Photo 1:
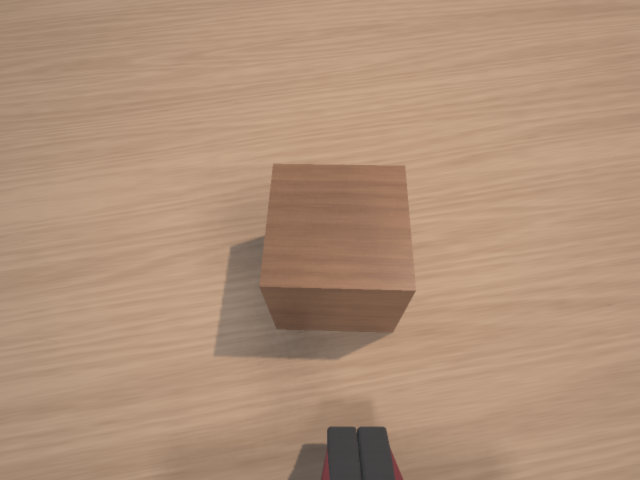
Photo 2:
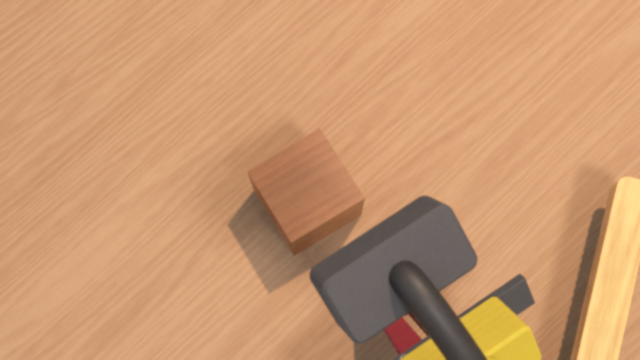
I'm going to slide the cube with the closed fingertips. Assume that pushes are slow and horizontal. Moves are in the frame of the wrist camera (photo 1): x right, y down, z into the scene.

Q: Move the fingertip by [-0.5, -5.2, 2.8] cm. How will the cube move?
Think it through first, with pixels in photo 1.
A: The push goes from [356, 439] to [336, 276].
In photo 1, it goes mostly up.
The center of mass is at [336, 253]. Projected to the push's height, it's at [336, 262].
The push's line passes through the center of mass.
Pushing up, through the center of mass, slides it with almost no turn.
Answer: It slides along with almost no turn.
